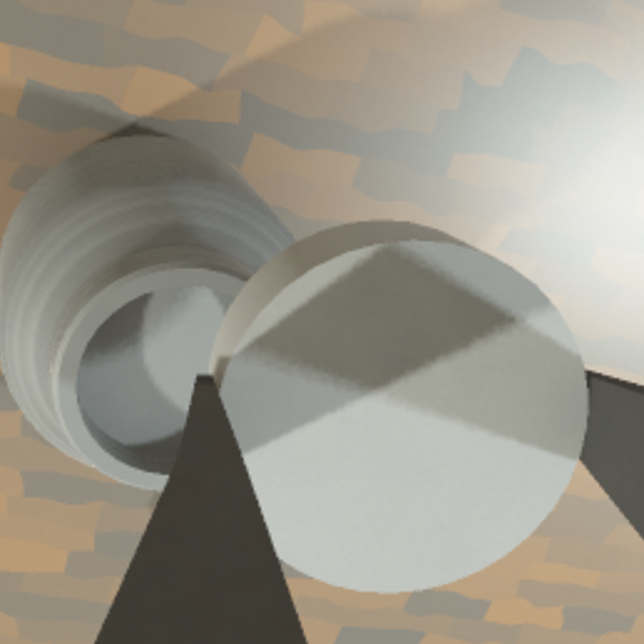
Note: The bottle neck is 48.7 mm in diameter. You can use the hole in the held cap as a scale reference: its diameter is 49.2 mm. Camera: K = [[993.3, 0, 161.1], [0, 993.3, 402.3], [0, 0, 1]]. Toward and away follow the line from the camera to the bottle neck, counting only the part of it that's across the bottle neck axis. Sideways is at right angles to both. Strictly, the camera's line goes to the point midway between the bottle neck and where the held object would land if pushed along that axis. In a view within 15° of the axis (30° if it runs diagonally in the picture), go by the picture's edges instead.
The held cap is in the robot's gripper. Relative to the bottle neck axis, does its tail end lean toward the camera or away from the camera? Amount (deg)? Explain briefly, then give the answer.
Leading end at (370, 383)
20 mm back along its center line: (399, 425)
If it were straight, that would be at (416, 444)
The difference has a component of 23.4 px toward the camera
At about 5.8 px/mm, that's 23.4 / 5.8 = 4.0 mm
Its tail end leans asin(4.0 / 20) = 12° that way, so its leading end points away from the camera
So: 12 deg toward
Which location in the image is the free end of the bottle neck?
(180, 384)
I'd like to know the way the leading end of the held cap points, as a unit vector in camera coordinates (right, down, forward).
[-0.01, -0.31, 0.95]
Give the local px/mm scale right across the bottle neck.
5.2
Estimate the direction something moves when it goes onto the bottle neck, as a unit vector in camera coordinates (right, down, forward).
[-0.15, -0.45, 0.88]
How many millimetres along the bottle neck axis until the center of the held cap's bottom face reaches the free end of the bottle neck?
31.8 mm
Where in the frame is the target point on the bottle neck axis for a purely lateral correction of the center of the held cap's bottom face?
(212, 469)
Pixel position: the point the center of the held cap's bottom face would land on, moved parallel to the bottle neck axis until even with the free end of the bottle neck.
(314, 310)
